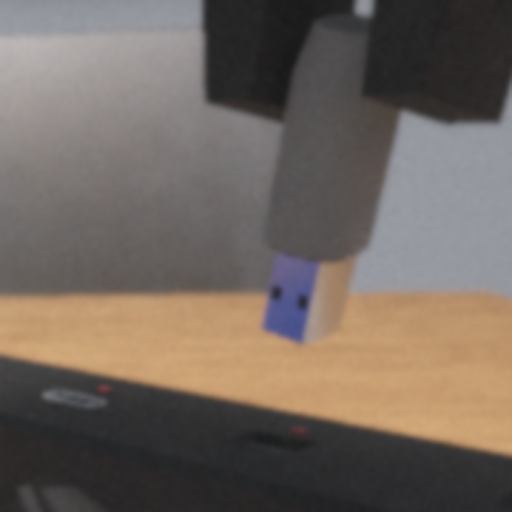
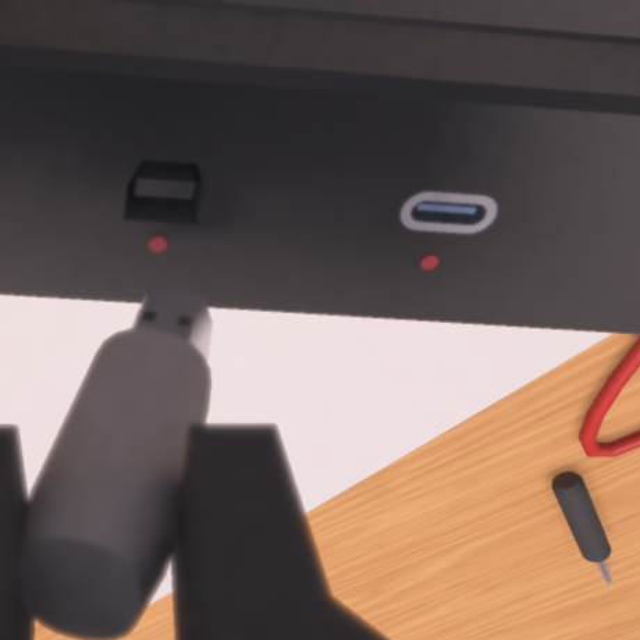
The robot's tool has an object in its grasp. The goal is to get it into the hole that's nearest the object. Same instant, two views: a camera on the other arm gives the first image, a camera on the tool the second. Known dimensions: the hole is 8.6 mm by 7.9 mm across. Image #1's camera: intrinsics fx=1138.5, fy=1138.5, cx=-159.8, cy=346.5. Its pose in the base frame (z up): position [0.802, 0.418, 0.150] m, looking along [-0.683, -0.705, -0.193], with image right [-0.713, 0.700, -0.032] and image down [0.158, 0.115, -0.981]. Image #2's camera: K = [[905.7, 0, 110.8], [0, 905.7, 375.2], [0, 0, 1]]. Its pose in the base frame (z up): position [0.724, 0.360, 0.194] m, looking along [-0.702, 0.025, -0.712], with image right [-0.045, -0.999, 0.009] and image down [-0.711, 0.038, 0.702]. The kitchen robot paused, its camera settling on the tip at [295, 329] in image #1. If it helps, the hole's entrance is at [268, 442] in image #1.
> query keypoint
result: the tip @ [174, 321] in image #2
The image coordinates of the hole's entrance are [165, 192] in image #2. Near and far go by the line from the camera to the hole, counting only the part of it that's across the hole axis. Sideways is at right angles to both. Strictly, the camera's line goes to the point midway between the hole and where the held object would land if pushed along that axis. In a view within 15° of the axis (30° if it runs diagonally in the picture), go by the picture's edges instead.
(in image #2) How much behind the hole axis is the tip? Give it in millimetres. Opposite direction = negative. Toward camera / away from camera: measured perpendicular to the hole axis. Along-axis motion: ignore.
7.1
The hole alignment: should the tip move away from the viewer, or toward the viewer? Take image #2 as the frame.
toward
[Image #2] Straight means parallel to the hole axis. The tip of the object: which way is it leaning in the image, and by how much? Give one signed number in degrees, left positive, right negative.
-13°
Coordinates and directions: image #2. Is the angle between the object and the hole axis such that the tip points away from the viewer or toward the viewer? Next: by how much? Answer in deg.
12° away
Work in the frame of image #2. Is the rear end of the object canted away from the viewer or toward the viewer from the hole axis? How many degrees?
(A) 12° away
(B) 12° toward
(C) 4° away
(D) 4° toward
B
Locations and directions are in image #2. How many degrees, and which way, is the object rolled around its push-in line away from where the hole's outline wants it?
5° counterclockwise.
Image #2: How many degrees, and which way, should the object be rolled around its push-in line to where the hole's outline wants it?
5° clockwise.
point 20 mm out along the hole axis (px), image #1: [274, 285]
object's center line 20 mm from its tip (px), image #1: [327, 181]
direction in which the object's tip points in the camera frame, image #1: [0.00, 0.88, 0.48]
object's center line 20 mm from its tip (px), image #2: [134, 435]
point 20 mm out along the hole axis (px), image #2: [176, 310]
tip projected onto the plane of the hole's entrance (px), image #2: [168, 245]
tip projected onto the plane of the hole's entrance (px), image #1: [291, 430]
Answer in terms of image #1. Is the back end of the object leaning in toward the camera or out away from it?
toward
